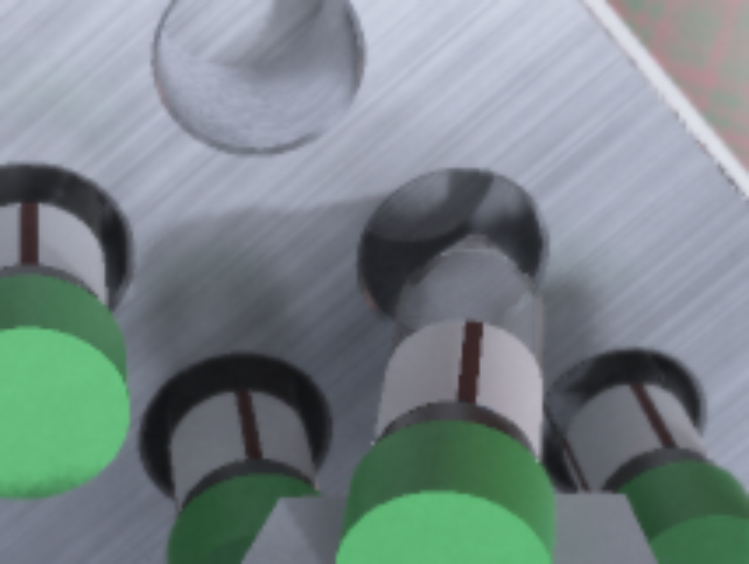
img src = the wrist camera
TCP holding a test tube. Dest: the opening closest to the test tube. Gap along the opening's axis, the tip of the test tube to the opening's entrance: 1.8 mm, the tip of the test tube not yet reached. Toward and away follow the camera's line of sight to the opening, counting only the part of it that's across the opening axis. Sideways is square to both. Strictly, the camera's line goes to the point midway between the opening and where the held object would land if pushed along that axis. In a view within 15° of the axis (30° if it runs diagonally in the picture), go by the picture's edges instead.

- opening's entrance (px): [453, 257]
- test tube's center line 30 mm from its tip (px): [452, 493]
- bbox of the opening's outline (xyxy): [362, 173, 543, 336]
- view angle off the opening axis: 30.2°
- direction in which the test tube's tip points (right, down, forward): [0.04, -0.49, 0.87]
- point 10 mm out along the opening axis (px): [481, 321]
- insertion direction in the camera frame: [-0.22, -0.44, 0.87]
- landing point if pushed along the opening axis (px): [472, 237]
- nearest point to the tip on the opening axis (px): [458, 268]
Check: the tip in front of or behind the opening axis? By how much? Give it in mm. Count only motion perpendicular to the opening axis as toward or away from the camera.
in front, 1 mm
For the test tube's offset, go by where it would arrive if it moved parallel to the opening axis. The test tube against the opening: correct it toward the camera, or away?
away
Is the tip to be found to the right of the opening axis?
yes
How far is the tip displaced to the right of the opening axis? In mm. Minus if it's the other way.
2
